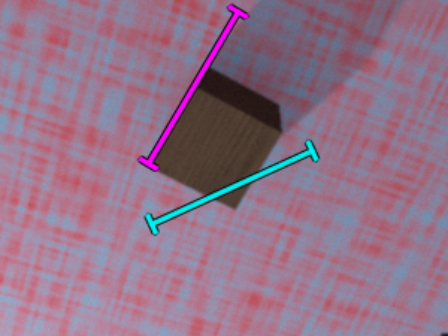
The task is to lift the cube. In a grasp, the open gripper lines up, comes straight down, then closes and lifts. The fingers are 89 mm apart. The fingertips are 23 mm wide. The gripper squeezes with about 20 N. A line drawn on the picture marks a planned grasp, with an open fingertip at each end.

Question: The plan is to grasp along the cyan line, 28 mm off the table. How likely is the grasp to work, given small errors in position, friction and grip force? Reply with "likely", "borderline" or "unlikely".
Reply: unlikely
